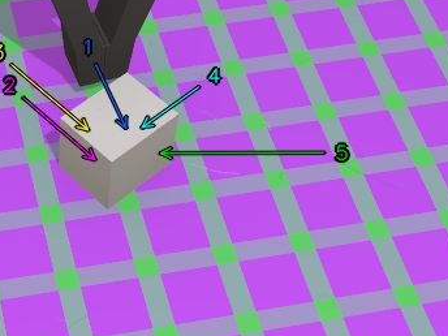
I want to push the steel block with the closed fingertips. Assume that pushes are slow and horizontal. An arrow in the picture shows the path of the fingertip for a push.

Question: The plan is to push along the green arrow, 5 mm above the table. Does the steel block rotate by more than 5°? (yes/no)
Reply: no

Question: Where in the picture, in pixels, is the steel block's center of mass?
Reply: (117, 140)

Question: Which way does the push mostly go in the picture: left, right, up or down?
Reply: left

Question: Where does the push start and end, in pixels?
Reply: From (324, 152) to (160, 153)
